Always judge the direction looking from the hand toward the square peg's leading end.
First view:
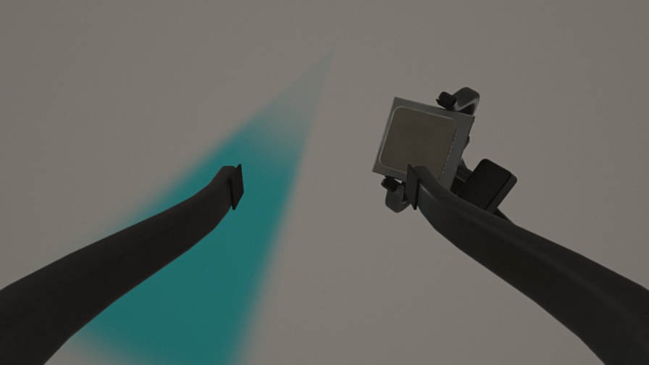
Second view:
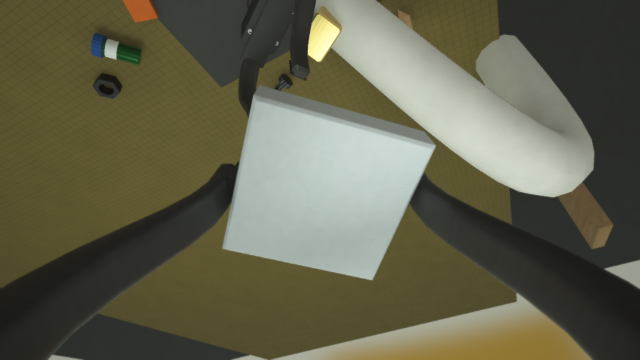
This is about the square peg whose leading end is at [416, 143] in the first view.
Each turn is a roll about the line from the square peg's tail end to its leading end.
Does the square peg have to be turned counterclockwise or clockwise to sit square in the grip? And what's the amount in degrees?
Counterclockwise, 16 degrees

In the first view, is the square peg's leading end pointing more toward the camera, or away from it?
Toward
